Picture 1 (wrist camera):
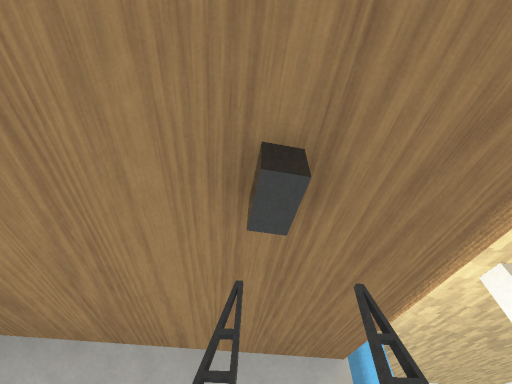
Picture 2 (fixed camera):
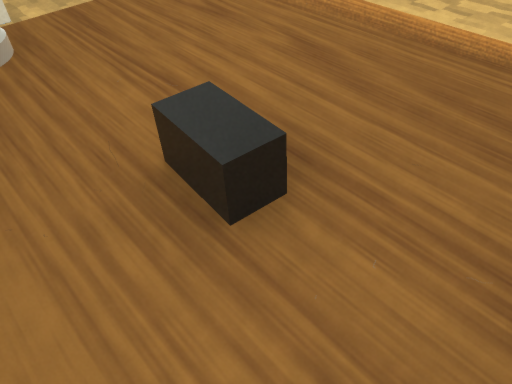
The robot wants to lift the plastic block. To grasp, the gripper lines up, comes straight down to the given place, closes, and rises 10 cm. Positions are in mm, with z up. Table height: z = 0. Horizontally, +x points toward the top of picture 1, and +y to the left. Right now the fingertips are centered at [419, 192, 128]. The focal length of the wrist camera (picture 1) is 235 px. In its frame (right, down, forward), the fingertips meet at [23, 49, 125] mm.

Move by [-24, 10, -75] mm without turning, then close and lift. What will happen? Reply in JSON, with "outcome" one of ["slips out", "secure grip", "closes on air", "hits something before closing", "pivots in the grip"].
{"outcome": "closes on air"}
